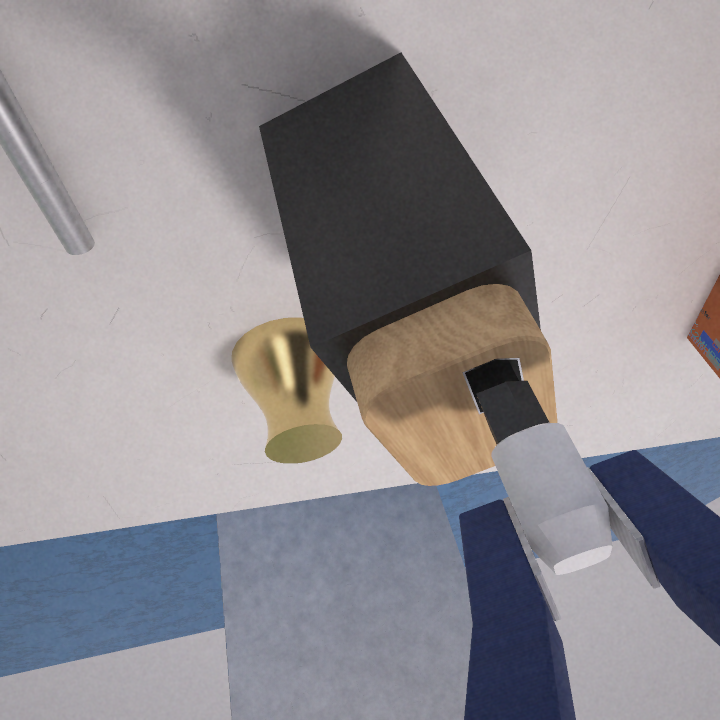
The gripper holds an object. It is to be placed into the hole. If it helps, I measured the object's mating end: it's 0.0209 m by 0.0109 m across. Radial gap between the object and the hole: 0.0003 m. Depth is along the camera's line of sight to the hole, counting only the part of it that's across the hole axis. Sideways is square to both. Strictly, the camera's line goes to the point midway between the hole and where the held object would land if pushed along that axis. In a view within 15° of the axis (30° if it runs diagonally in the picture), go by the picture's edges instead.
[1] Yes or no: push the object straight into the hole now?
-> Yes. It's lined up and straight, so slide it straight in.
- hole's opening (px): (496, 384)
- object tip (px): (506, 403)
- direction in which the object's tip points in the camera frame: [-0.24, -0.78, 0.58]
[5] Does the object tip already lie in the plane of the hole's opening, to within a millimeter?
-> no
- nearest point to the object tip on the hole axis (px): (506, 403)
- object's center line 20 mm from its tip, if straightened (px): (546, 486)
